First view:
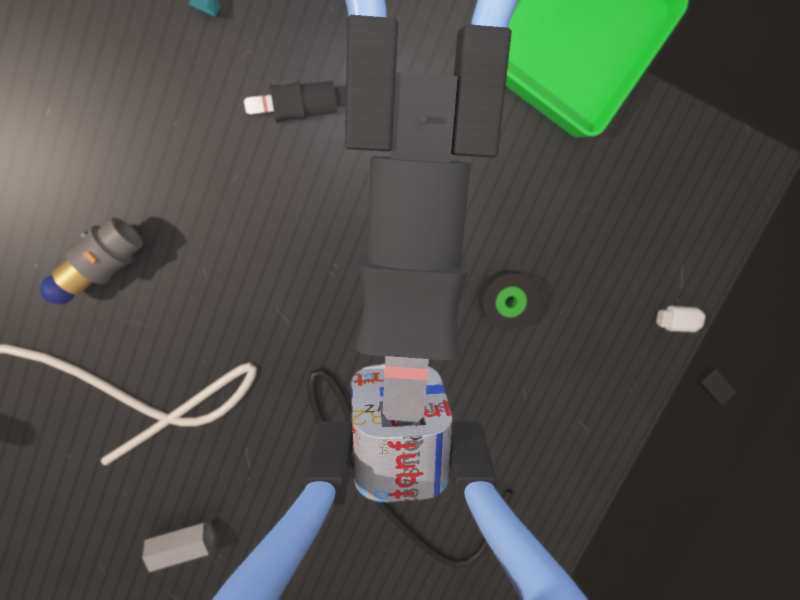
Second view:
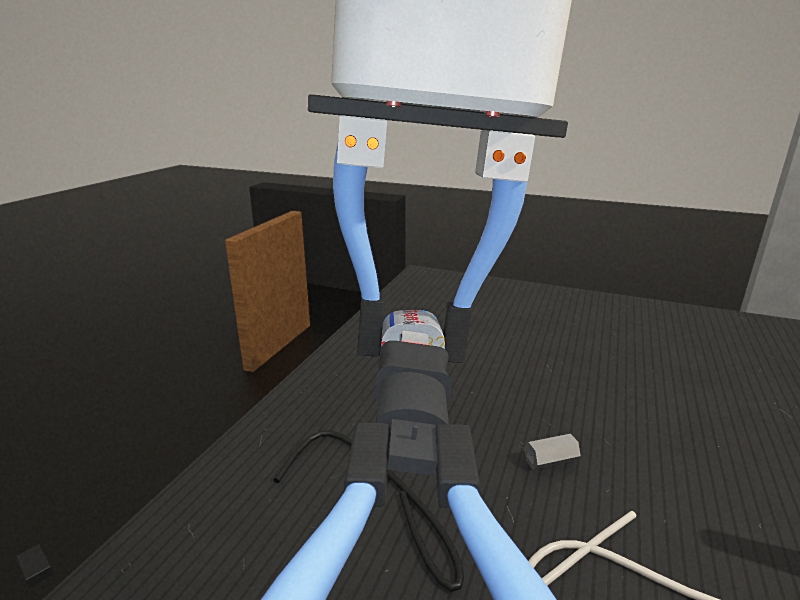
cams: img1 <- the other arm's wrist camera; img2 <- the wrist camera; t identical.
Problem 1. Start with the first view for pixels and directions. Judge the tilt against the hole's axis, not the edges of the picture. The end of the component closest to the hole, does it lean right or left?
It leans left.
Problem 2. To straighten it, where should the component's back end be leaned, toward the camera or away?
It should be leaned toward the camera.
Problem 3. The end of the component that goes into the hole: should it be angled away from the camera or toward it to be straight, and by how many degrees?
Away from the camera, 6°
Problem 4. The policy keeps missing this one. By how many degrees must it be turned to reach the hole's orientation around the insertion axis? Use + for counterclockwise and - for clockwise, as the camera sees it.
8°
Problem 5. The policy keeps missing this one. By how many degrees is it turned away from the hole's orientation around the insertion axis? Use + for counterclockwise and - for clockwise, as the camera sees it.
-8°
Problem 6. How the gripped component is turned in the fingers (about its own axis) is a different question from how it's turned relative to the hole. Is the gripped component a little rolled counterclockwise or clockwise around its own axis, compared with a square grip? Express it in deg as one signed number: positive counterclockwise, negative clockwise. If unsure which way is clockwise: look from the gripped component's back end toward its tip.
-8
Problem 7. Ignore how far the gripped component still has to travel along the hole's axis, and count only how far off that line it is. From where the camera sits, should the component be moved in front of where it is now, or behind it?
behind
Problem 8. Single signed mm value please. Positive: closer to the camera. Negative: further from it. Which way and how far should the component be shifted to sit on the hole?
-3.2
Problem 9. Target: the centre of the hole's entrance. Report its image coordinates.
[402, 412]
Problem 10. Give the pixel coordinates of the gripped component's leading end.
[403, 412]
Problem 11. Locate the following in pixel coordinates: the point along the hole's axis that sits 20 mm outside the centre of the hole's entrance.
[402, 345]
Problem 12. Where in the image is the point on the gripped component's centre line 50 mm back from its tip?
[416, 215]
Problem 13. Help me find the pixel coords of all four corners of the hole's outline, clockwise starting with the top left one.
[379, 400], [420, 398], [426, 424], [381, 427]
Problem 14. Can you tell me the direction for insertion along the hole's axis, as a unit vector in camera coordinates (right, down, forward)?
[-0.01, 0.91, 0.41]
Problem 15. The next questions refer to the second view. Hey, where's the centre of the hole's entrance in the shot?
[413, 346]
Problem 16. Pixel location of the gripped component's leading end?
[413, 341]
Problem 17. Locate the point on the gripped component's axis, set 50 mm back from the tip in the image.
[412, 406]
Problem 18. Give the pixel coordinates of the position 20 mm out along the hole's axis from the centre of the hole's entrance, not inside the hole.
[416, 364]
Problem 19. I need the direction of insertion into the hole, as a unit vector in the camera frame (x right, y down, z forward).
[-0.03, -0.24, 0.97]
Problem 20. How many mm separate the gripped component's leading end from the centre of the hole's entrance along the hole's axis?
2.2 mm
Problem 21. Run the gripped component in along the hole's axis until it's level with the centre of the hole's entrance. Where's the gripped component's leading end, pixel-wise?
[413, 339]
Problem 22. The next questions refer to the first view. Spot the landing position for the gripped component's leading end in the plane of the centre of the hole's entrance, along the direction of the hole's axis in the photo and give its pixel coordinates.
[403, 420]
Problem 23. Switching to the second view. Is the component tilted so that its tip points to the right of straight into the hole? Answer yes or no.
yes
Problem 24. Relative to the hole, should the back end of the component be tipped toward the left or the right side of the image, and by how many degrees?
Toward the right side, 4 degrees
